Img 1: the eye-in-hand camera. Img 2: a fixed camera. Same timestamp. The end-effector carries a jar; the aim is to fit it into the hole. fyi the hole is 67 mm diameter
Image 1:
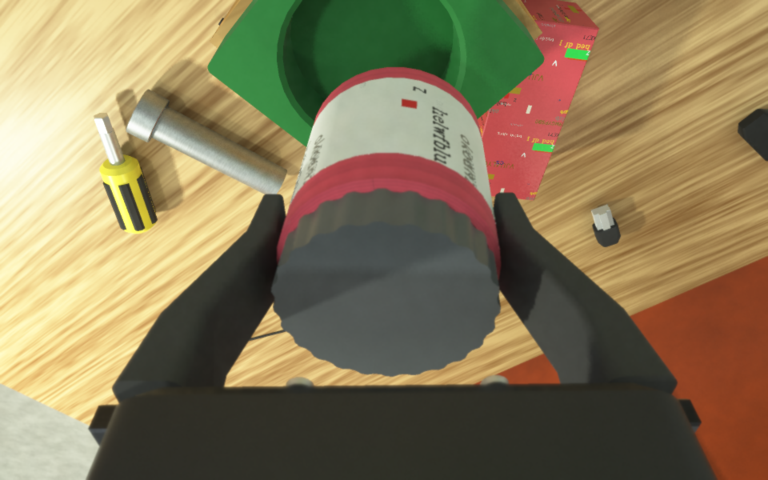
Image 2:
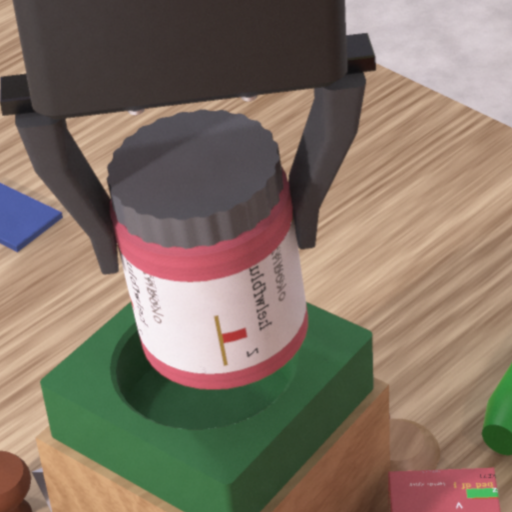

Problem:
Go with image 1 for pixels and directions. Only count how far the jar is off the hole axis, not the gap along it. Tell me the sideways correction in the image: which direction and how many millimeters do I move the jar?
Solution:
Left, 8 mm
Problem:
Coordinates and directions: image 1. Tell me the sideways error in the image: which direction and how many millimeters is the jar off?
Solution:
Right, 8 mm
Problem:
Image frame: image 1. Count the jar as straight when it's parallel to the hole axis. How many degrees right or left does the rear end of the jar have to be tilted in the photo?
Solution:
4° right.
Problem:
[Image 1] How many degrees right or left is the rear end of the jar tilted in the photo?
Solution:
4° left.
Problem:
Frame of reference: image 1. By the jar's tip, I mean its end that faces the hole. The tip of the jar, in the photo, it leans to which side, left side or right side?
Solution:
right
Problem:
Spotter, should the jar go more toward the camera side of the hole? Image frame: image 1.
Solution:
Yes
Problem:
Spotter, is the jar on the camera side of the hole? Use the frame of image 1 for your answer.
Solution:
No
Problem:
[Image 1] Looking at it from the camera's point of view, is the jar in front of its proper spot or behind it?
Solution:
behind
